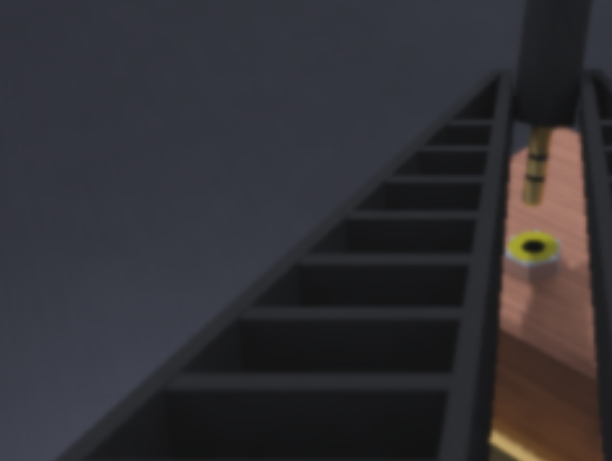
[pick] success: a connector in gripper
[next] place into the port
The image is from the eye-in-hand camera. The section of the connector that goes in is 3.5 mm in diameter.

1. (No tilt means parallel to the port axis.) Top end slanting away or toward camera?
away
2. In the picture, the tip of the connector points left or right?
left
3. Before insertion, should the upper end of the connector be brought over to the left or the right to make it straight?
left
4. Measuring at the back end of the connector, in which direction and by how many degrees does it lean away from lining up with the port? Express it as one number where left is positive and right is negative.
-8°
